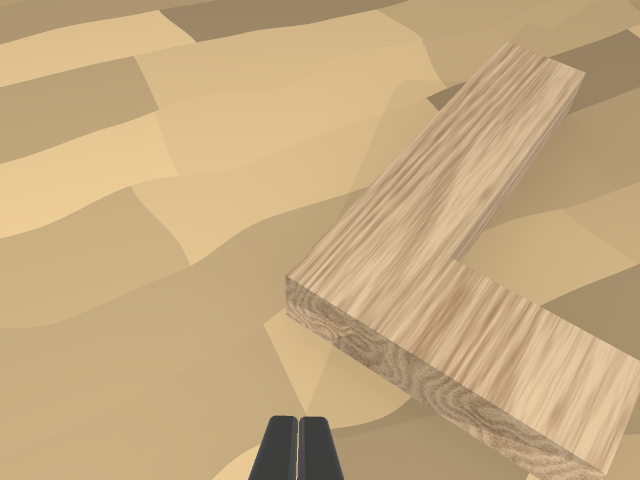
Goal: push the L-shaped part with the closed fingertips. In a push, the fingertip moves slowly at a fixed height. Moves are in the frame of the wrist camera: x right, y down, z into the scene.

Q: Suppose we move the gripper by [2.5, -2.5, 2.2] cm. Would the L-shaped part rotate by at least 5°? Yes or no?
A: No

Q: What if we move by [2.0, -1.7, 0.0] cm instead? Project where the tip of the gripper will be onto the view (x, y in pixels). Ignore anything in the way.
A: [404, 355]

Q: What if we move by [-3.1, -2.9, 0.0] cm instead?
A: [137, 292]
